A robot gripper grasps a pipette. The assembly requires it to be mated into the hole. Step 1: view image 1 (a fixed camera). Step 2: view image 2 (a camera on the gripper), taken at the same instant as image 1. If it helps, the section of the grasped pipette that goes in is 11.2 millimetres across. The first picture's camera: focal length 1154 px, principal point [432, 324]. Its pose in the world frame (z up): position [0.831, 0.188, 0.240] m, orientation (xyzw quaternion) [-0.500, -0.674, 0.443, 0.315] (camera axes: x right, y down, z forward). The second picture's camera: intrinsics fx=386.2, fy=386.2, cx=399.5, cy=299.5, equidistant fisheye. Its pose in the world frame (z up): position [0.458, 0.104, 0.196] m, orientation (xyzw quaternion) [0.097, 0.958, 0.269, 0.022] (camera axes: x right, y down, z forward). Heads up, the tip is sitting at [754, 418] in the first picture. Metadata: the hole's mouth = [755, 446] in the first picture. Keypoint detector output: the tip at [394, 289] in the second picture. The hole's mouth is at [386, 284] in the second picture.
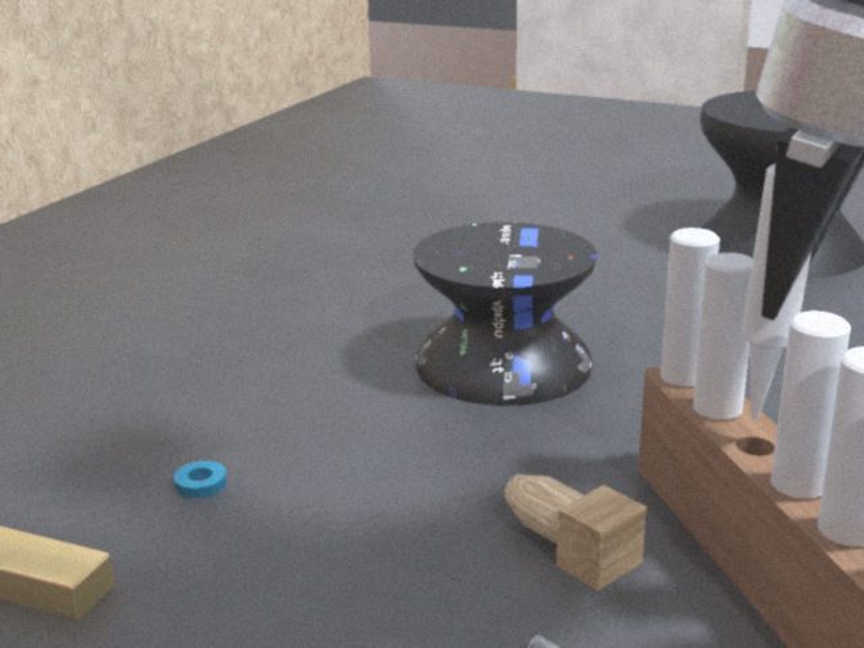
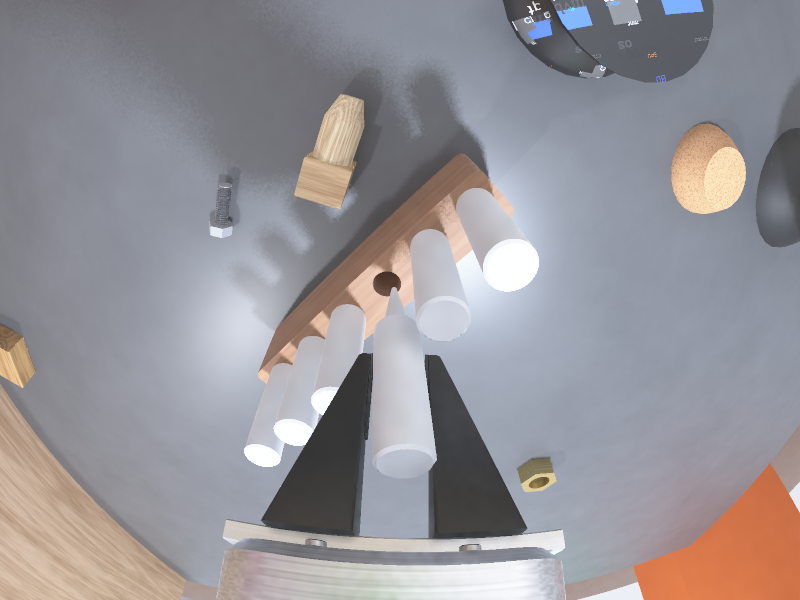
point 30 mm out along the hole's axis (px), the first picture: [764, 365]
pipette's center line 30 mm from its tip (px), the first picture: [768, 336]
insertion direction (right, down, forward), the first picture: [0.02, 0.91, 0.41]
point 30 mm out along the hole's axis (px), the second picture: [385, 321]
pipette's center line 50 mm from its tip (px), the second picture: [399, 370]
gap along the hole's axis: 8.4 mm
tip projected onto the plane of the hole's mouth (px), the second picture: [394, 279]
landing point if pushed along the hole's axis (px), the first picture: [751, 440]
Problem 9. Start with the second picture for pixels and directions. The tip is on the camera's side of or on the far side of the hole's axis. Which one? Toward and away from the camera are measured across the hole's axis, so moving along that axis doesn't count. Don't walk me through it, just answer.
camera's side
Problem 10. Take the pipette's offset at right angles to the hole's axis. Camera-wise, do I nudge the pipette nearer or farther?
farther
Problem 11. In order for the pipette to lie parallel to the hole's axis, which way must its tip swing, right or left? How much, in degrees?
right, 2.1°
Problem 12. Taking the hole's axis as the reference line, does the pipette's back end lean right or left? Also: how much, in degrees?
right, 2.1°
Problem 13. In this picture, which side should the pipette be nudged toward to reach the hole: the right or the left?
It should be nudged toward the left.
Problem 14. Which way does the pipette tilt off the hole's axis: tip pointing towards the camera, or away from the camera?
towards
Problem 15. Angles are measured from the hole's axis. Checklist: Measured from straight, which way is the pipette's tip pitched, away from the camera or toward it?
The tip is pitched 2.4° toward the camera.
